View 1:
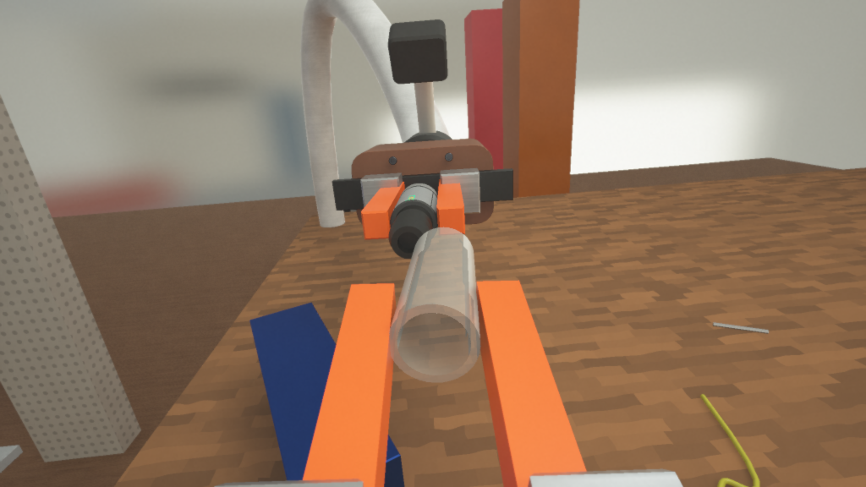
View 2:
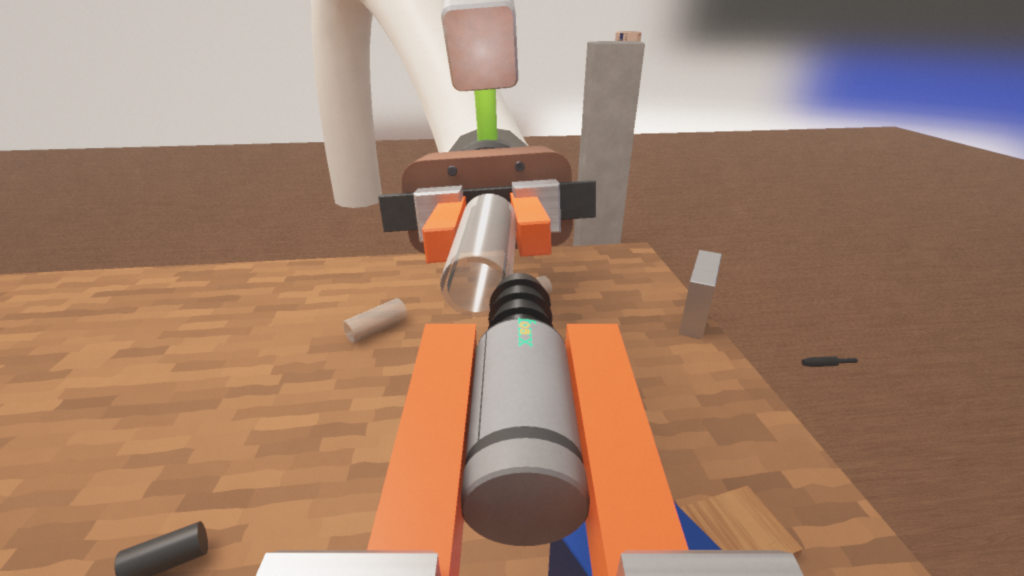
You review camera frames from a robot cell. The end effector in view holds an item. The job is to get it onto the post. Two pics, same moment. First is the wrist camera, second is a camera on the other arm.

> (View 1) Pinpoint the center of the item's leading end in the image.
[443, 255]
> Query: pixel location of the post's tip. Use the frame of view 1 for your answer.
[408, 242]
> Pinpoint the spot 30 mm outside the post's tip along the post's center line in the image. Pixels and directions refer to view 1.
[399, 274]
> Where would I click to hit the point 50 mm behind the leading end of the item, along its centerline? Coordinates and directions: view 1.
[434, 334]
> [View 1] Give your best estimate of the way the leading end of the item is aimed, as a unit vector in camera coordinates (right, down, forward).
[0.07, -0.36, 0.93]
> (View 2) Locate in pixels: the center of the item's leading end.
[475, 288]
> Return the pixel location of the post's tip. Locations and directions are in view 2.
[519, 292]
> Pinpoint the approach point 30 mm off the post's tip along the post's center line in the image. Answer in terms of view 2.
[518, 244]
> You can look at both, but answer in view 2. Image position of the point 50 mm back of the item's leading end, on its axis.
[489, 224]
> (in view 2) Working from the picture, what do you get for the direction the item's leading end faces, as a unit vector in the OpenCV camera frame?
[-0.04, 0.50, -0.86]
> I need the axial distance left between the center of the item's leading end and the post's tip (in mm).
7.4 mm
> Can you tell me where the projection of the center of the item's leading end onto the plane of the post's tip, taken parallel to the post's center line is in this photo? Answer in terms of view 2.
[474, 301]
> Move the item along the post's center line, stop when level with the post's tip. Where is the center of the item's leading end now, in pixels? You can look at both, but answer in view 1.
[443, 248]
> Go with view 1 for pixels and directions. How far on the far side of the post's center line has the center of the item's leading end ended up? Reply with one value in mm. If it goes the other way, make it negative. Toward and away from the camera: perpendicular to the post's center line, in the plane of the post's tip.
0.3
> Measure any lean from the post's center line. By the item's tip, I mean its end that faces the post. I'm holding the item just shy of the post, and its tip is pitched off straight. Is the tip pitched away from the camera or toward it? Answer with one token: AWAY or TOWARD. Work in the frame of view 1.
TOWARD
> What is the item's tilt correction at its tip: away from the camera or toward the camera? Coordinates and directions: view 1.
The tip needs 3° away from the camera.
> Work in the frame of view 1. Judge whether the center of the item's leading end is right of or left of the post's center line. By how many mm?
right, 13.5 mm
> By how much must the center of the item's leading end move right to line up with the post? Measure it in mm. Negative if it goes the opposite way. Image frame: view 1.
-13.5
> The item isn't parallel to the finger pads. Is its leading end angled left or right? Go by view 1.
right
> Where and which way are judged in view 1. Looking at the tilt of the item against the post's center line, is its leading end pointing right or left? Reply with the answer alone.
right
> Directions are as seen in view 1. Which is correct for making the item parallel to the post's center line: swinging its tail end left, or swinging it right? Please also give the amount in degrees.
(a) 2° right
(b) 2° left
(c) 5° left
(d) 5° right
a
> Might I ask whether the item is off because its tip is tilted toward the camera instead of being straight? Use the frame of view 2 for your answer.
Yes
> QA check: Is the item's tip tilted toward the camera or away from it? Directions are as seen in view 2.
The tip is tilted 2° toward the camera.
